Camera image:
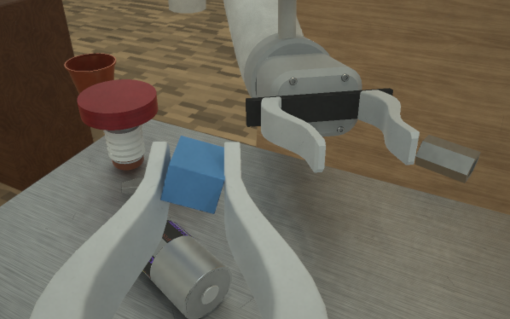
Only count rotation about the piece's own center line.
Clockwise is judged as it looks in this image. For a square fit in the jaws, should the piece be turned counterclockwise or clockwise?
counterclockwise

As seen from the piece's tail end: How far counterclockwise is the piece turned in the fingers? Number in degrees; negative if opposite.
-16

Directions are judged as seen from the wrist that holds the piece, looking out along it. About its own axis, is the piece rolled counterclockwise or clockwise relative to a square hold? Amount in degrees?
clockwise, 16°

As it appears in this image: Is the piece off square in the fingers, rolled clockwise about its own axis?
yes
